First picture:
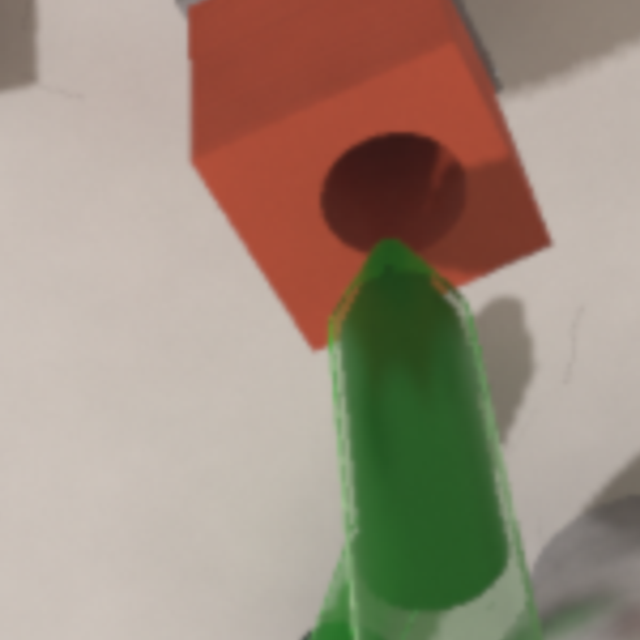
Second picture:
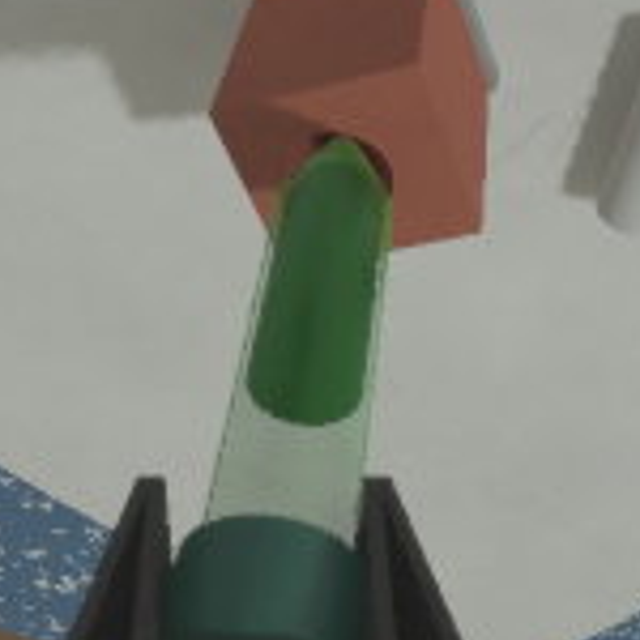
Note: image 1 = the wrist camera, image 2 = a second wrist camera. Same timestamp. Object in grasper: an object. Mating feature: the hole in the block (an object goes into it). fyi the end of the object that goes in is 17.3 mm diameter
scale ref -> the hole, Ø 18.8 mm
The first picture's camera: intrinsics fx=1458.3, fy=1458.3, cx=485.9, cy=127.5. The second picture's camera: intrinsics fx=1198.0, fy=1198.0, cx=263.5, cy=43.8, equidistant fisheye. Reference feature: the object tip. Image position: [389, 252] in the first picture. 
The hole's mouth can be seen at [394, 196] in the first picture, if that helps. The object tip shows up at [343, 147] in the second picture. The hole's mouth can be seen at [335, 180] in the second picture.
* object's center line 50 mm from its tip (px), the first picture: [434, 550]
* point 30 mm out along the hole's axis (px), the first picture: [429, 345]
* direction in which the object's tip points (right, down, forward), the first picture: [-0.15, -0.52, 0.84]
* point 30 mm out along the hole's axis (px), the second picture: [307, 308]
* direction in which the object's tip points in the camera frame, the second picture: [0.15, -0.50, 0.85]
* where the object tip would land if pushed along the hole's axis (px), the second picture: [344, 143]
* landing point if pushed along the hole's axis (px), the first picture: [388, 246]

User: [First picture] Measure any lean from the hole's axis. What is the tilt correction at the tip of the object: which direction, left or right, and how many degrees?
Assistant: Left, 2.0°

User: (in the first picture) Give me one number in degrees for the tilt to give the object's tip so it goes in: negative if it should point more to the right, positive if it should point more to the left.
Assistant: +2.0°

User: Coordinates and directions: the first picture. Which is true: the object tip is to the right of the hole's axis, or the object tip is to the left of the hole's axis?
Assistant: left

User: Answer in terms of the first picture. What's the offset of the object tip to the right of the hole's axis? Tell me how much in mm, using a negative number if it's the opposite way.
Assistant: -2

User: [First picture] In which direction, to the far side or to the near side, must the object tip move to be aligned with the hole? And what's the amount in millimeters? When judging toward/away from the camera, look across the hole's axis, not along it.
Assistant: near side, 7 mm

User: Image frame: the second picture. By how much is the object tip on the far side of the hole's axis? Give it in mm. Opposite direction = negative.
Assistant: -8

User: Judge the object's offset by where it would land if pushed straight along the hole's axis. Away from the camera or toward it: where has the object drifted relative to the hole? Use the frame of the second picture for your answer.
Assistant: Toward it
